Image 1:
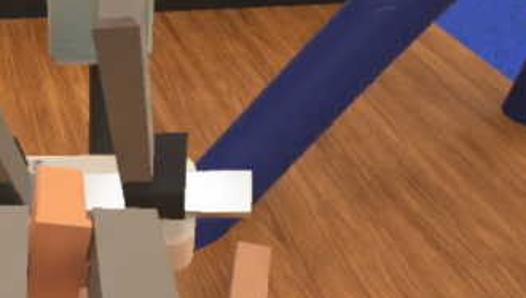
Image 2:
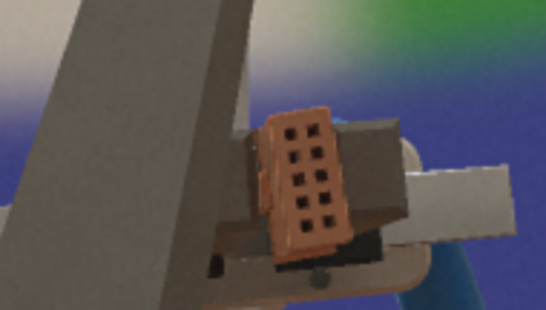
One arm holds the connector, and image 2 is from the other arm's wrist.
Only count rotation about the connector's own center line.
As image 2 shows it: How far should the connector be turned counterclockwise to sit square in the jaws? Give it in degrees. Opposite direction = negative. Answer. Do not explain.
-5.2

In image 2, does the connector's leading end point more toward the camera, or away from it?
toward

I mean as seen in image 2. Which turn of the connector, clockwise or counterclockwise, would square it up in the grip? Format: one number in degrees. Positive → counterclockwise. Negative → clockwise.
-5.2

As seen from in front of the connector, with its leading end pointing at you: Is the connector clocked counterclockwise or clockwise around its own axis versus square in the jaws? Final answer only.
counterclockwise

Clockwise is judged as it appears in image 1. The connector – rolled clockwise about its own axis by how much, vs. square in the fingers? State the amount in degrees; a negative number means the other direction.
5.2
